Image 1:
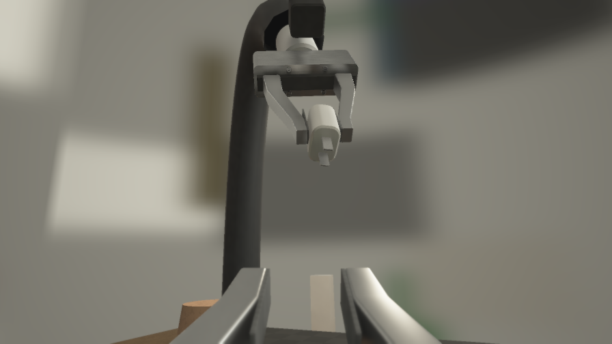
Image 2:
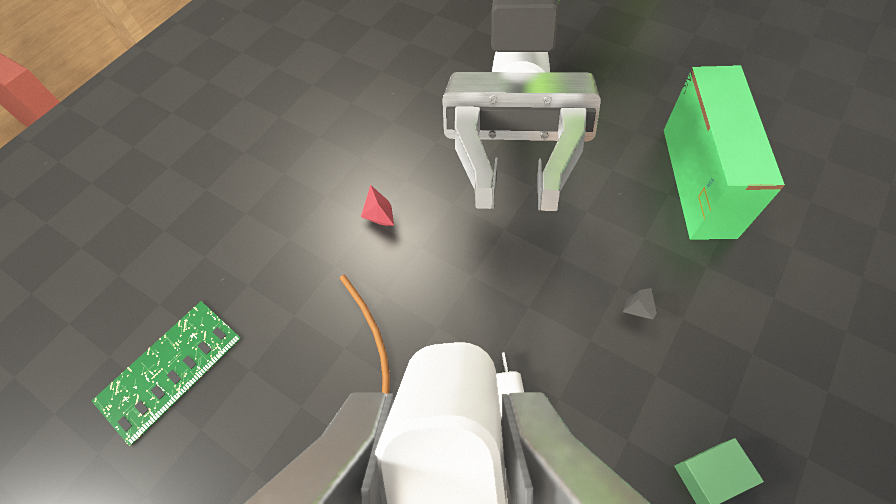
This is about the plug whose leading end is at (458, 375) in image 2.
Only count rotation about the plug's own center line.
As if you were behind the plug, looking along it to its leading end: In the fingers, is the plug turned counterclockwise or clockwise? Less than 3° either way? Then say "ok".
Counterclockwise
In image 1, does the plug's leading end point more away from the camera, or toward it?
Toward
